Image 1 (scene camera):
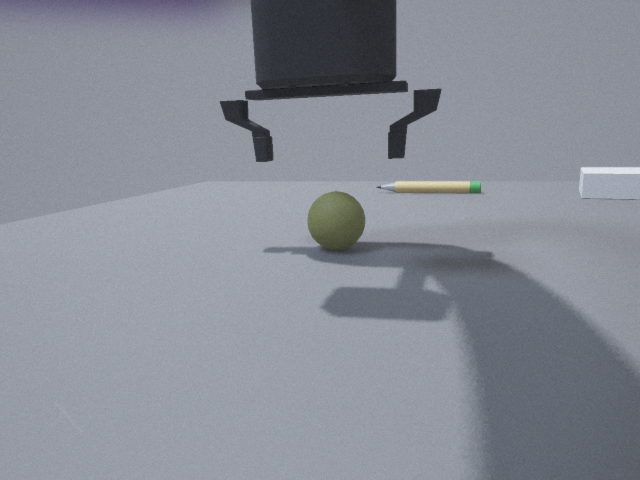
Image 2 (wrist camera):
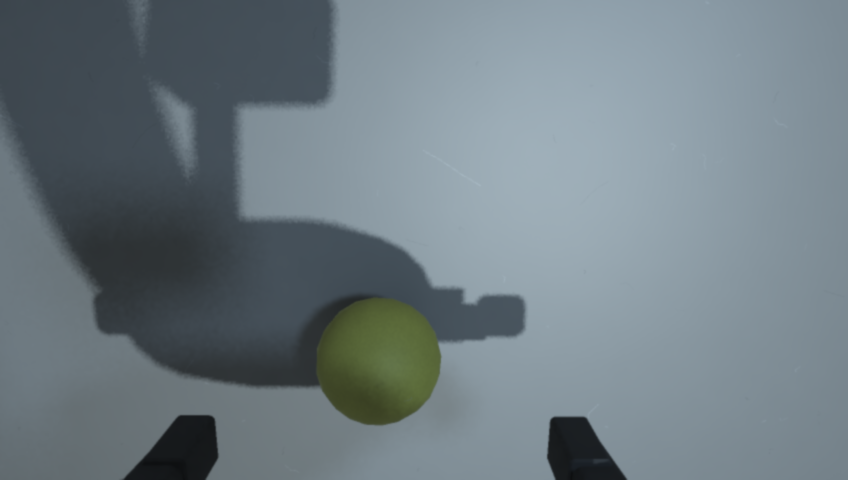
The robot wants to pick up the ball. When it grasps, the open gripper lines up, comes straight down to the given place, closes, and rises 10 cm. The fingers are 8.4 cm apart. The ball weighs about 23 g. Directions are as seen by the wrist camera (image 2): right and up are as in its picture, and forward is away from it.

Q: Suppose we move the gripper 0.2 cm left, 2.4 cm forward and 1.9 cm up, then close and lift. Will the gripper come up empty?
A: Yes
